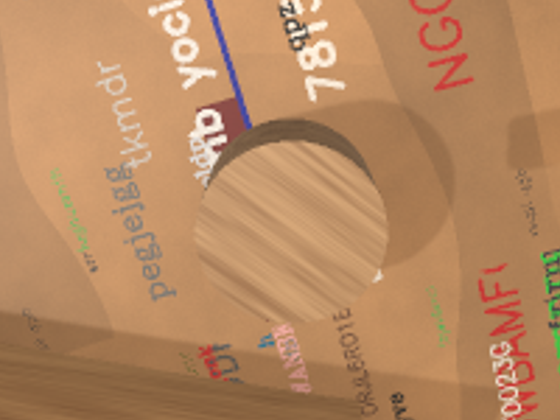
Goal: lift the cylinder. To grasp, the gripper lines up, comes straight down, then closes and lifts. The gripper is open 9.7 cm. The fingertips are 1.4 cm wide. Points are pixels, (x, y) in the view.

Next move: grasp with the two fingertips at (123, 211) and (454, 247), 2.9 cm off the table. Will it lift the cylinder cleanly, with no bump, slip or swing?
Yes.
